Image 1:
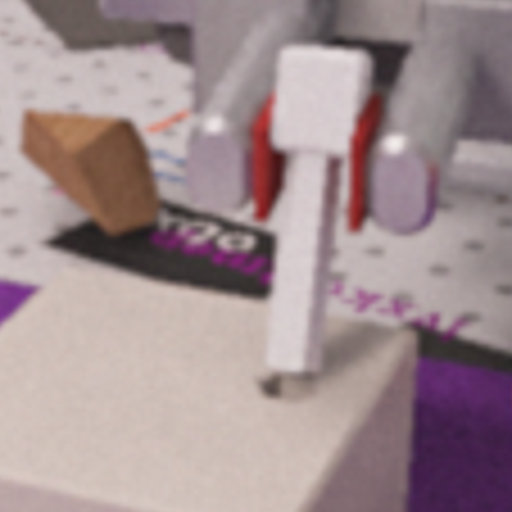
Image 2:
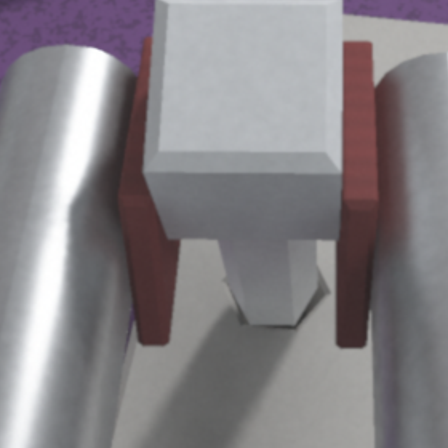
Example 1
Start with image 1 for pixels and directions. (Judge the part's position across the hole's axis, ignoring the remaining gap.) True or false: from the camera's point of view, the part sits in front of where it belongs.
False
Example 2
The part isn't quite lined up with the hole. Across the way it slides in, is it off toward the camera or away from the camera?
away
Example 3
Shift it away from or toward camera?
Toward
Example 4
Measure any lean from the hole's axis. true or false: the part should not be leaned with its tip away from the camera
false
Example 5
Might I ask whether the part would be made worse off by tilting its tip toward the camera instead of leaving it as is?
Yes
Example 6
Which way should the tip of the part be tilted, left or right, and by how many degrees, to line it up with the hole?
Right, 4.0 degrees
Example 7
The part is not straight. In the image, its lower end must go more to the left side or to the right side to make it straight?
right
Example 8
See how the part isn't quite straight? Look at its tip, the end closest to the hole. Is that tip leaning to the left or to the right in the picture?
Left
